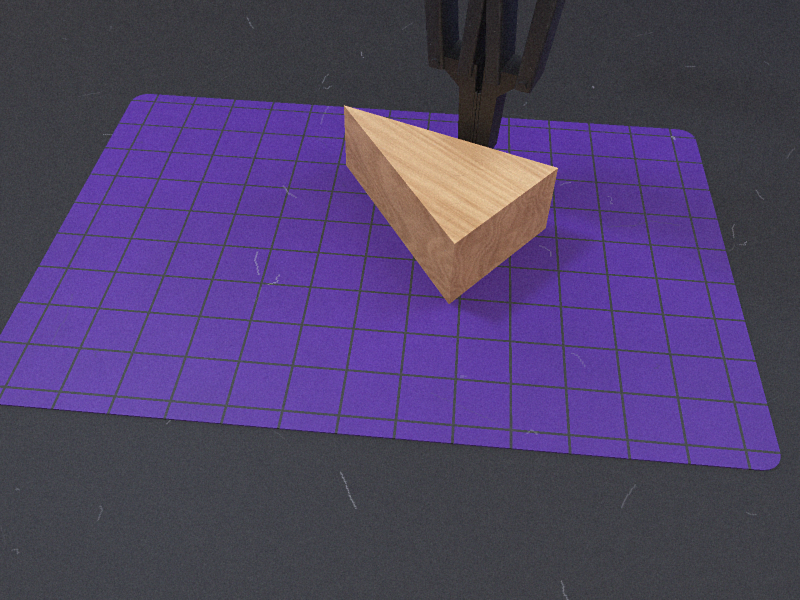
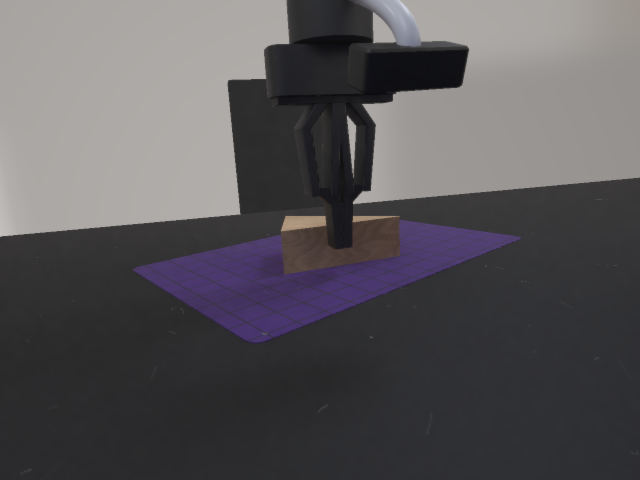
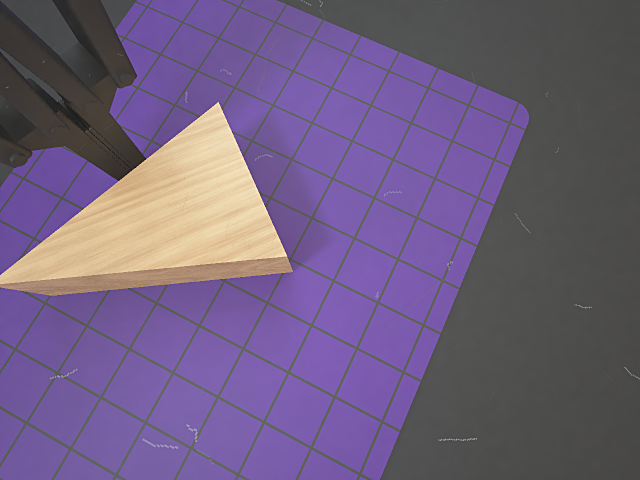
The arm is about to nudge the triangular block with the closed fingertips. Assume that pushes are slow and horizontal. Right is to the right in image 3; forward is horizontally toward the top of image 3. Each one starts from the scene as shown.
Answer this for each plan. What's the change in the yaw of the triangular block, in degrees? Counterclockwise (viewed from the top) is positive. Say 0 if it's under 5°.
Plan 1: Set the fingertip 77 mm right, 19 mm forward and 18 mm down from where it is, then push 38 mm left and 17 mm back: 19
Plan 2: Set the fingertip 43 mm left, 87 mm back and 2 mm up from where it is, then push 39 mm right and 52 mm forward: -31
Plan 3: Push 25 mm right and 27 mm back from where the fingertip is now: 0
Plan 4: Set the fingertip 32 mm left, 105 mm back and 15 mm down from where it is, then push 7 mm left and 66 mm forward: -22
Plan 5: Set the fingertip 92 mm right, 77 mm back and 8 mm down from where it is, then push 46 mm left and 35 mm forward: 20
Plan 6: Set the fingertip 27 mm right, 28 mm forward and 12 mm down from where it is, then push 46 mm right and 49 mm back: -49
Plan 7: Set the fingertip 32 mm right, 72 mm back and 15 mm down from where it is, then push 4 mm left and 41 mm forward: 0
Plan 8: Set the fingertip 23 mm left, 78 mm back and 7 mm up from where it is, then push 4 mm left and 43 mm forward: -26
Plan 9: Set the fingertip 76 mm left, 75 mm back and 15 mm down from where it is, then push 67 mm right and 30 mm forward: 0
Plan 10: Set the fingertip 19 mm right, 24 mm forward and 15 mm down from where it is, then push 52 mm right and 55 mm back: -57
